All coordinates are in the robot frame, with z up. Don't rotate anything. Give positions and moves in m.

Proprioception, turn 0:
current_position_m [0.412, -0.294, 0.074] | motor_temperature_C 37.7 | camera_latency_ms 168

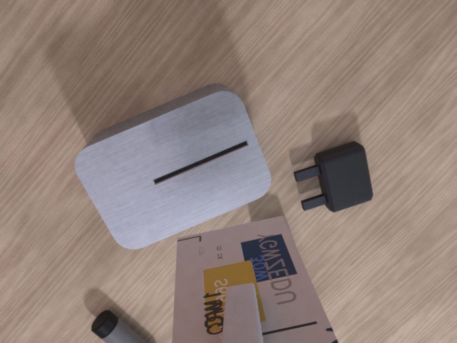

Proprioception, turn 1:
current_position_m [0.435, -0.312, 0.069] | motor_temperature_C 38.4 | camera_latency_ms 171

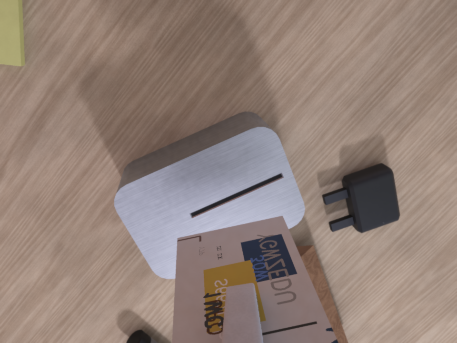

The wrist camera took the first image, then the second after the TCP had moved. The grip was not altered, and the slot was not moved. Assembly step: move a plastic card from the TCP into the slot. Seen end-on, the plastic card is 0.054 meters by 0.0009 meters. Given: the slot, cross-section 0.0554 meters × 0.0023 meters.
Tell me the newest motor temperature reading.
38.4 C
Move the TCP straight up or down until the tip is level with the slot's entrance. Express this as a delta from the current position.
[0.000, 0.000, -0.025]
